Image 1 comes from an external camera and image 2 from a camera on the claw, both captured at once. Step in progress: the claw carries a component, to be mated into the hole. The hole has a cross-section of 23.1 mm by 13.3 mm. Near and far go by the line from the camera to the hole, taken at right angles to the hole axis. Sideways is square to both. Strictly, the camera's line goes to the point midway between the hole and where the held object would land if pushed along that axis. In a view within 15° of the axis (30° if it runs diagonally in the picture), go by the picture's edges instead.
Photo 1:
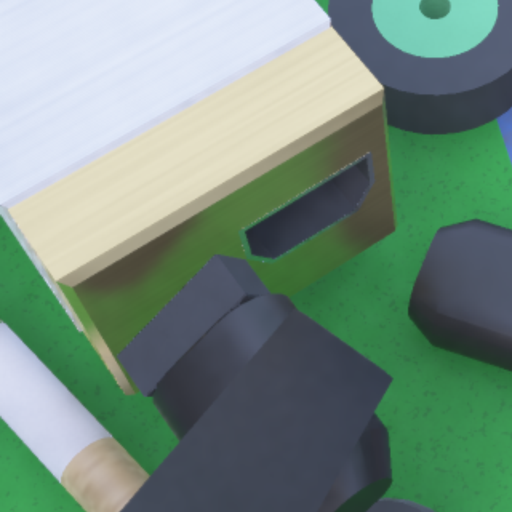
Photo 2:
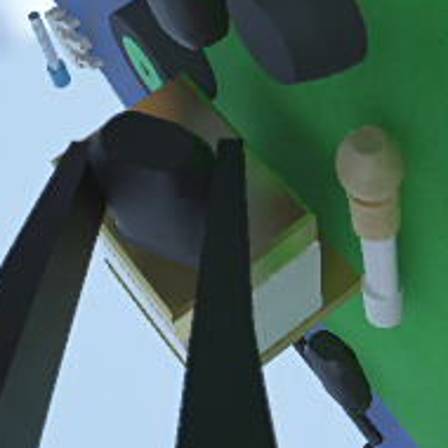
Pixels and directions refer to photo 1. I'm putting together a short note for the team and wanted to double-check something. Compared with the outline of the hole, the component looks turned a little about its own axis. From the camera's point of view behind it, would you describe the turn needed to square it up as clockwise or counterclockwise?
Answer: Clockwise

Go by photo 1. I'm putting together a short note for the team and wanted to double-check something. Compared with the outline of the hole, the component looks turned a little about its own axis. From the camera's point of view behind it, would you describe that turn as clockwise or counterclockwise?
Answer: Counterclockwise

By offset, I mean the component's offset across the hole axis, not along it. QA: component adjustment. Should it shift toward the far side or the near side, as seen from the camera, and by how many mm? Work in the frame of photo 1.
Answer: Far side, 10.9 mm

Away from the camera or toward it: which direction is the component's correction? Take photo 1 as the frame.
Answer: Away from the camera.

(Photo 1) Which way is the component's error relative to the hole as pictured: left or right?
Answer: Left

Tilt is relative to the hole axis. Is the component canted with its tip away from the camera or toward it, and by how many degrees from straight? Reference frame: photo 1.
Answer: Tip toward the camera, 2.1°

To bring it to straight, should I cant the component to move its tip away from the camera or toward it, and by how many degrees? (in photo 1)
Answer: Tip away from the camera, 2.1°
